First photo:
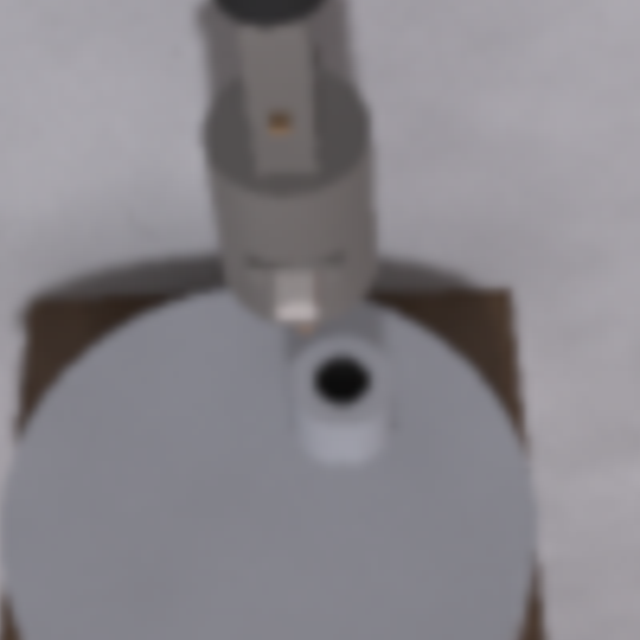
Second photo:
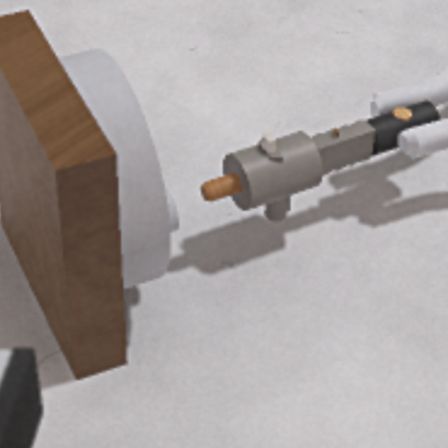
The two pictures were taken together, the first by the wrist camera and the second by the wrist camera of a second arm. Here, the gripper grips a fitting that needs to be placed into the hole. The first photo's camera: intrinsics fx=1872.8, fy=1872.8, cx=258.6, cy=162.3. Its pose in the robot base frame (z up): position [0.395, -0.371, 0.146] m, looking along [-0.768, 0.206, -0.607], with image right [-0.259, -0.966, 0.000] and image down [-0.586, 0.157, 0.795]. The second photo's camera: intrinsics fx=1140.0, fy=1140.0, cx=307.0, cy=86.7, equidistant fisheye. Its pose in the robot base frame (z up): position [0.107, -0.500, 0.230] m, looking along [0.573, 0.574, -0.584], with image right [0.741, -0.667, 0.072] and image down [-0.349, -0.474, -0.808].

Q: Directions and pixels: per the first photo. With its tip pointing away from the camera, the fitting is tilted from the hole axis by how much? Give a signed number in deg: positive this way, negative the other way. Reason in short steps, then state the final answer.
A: If it were straight, the fitting would be seen about 33° from end-on
It's seen about 33° from end-on
Its tail end leans 33 - 33 = 0°
Answer: 0

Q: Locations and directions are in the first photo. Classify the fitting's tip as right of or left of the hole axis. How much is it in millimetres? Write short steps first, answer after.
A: Tip at (305, 312), hole at (341, 380)
Gap along the axis ≈ 10.8 mm
Pushed straight in, it lands at (307, 367)
Its miss has a component of 34.5 px left
Scale that way ≈ 9.5 px/mm
Offset = 34.5 / 9.5 = 3.6 mm
Answer: left, 3.6 mm

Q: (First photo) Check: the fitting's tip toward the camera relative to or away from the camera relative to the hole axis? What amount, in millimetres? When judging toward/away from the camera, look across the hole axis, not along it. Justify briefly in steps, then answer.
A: The first photo: tip at (305, 312), hole at (341, 380)
The second photo: tip at (204, 193), hole at (170, 209)
Let g be the gap along the axis, d the offset away from the first photo's camera, and s the offset to the right in the first photo
s ≈ -3.6 mm
In the first photo it looks 6.8 mm out along the axis: 0.51 g + 0.86 d + 0.02 s = 6.8
In the second photo it looks 9.2 mm out along the axis: 0.96 g - 0.2 d + 0.21 s = 9.2
Solving: g = 10.7 mm, d = 1.6 mm
Answer: away, 1.6 mm

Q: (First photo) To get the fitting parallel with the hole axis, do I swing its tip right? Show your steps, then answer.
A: Tip at (305, 312)
30 mm back along its center line: (286, 128)
If it were straight, that would be at (301, 128)
The difference has a component of 14.6 px left
At about 11.32 px/mm, that's 14.6 / 11.32 = 1.3 mm
Its tail end leans asin(1.3 / 30) = 2° that way, so its tip points right
Answer: no

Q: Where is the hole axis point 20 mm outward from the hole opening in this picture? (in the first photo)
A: (342, 274)

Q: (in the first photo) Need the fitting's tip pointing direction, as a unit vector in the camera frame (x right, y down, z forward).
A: [0.08, 0.60, 0.79]

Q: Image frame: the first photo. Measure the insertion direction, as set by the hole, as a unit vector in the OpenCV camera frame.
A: [0.03, 0.61, 0.79]

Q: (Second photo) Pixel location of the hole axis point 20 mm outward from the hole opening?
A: (244, 187)

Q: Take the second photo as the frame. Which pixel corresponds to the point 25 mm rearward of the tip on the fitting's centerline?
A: (290, 164)

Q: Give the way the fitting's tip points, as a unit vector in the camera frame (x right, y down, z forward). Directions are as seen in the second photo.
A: [-0.85, 0.26, -0.46]

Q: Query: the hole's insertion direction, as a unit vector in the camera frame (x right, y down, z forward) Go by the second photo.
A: [-0.87, 0.23, -0.43]

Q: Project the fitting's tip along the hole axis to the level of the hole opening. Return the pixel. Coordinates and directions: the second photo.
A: (164, 205)

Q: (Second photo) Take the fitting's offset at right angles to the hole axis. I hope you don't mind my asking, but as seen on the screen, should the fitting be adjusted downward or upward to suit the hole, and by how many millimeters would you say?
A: Downward, 1.4 mm
